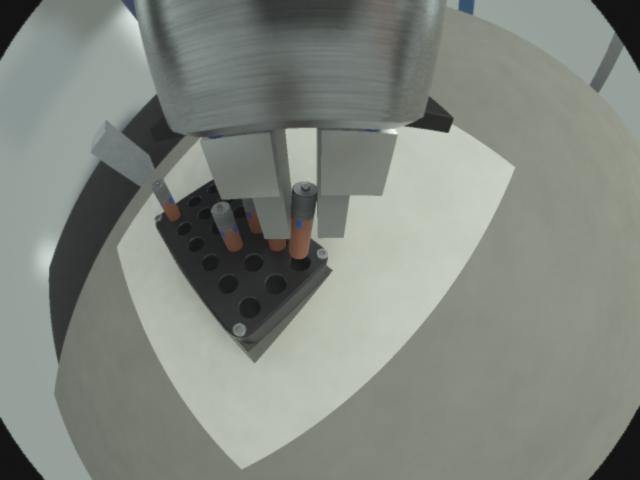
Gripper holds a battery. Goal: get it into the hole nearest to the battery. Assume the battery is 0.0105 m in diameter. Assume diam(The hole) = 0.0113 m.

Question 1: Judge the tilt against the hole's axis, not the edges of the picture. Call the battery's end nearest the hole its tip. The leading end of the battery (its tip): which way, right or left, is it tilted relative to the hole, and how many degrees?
Left, 5°
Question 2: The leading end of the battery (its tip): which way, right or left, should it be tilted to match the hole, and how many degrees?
Right, 5°
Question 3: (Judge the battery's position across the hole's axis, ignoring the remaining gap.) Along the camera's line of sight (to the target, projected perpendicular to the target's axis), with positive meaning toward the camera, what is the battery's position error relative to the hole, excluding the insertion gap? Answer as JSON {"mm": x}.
{"mm": -1.8}
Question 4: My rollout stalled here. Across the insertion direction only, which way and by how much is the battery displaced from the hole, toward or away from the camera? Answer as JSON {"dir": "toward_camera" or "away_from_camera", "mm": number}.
{"dir": "away_from_camera", "mm": 1.8}
